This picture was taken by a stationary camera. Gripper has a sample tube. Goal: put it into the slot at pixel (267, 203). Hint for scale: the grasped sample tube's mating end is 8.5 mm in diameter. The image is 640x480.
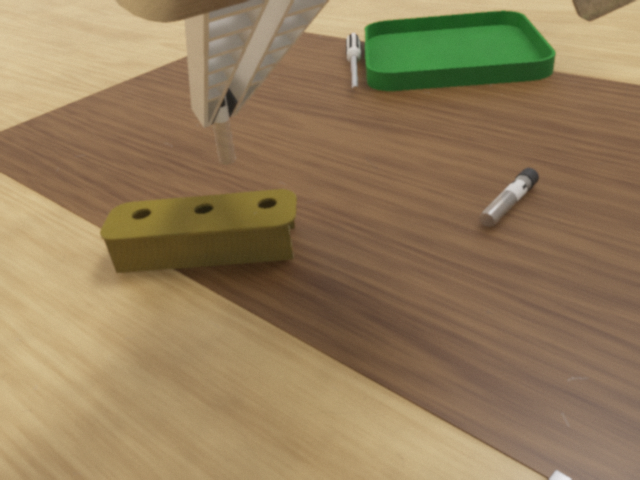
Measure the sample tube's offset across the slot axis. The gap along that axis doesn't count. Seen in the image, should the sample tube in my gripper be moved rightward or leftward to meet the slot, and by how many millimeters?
Rightward, 15.6 mm
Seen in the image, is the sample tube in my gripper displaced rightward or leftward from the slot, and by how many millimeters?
Leftward, 15.6 mm
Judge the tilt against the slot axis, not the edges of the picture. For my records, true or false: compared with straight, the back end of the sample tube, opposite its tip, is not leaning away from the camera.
True
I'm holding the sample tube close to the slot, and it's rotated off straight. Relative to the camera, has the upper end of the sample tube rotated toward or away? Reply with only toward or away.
toward
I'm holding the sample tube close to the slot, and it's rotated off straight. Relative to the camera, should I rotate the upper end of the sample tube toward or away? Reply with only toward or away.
away
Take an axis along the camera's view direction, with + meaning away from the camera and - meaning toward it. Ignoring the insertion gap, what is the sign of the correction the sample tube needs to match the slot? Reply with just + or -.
-
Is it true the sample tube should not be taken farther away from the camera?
Yes
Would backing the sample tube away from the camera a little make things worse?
Yes
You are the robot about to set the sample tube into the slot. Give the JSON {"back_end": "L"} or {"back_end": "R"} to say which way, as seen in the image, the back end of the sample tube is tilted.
{"back_end": "R"}
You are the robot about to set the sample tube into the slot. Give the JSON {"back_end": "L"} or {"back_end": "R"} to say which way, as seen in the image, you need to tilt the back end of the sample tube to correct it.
{"back_end": "L"}
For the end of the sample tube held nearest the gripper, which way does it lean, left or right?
right
